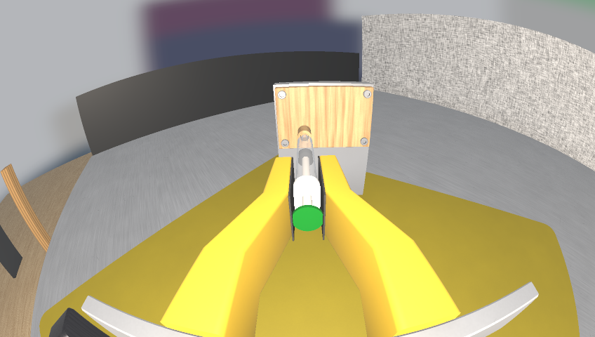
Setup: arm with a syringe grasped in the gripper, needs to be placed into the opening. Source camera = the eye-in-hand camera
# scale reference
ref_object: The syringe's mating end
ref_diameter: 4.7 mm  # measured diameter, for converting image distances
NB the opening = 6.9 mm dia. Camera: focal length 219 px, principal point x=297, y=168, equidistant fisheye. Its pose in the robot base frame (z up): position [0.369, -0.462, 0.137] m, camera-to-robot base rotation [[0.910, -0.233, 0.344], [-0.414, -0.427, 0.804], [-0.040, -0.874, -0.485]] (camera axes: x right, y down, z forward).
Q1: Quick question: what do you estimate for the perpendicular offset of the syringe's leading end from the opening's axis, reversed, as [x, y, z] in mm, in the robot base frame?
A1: [-0.1, 0.1, -1.3]

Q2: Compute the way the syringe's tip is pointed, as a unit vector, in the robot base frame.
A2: [0.43, 0.90, 0.00]

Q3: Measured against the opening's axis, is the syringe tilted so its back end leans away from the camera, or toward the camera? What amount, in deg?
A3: 0 degrees

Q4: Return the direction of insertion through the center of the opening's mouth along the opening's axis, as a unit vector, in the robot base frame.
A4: [0.43, 0.90, 0.00]

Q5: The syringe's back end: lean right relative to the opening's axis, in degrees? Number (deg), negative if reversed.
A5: 0

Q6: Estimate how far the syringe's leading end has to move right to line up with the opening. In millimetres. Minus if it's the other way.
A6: -0.1

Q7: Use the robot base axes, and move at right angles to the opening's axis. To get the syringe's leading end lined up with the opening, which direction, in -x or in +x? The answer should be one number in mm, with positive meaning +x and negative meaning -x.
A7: -0.1

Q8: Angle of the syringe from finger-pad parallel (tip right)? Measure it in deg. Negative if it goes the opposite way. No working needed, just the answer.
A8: 0
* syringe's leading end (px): x=304, y=136
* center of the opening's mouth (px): x=304, y=137
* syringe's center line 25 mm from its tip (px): x=305, y=149
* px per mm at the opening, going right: 1.3
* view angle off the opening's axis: 21 degrees
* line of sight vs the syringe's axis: 21 degrees
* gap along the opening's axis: 2.0 mm
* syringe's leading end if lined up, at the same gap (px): x=304, y=138
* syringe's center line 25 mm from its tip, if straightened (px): x=305, y=149
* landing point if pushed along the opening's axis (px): x=304, y=135
